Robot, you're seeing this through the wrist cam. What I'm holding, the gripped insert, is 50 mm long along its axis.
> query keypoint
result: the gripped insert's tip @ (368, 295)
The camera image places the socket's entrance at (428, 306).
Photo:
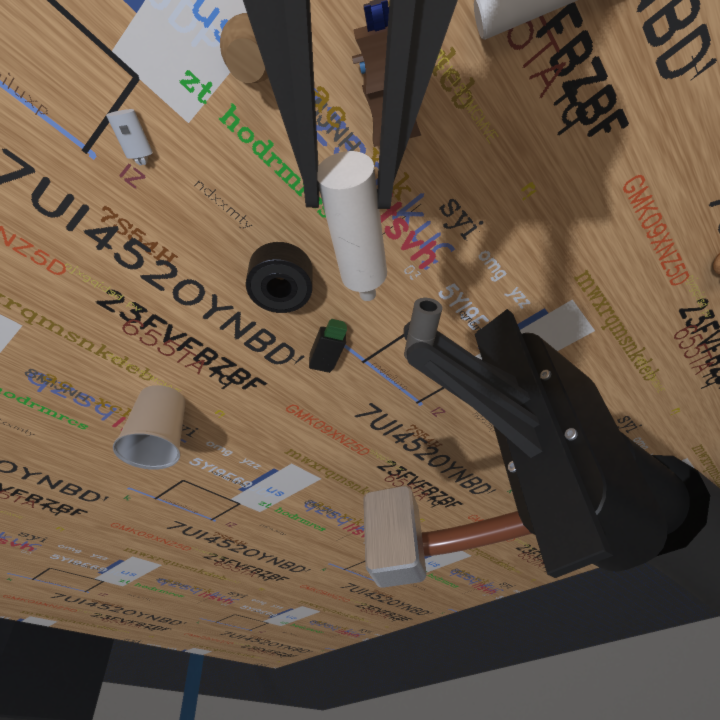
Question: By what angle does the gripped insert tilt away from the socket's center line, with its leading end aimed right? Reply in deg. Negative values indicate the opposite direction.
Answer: +10
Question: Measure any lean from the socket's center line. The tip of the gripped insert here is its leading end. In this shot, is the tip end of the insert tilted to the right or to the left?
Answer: It's tilted to the right.
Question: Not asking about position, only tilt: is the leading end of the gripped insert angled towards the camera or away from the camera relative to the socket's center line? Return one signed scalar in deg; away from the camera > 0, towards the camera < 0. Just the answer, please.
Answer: +17
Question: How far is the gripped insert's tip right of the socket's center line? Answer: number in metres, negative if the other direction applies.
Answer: -0.0211
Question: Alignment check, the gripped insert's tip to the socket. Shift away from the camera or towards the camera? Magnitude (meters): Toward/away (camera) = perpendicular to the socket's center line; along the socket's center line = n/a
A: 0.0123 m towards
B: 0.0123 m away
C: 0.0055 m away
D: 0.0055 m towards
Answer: C
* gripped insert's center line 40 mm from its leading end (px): (350, 200)
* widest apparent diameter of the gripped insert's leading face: 16 px
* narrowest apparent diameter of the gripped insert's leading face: 13 px
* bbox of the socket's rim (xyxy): [419, 300, 437, 311]
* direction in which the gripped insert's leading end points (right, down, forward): [0.14, 0.52, 0.84]
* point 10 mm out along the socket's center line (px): (433, 282)
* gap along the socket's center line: 0.0041 m
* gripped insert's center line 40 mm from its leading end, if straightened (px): (382, 178)
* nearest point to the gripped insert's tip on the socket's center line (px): (430, 296)
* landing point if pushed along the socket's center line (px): (366, 304)
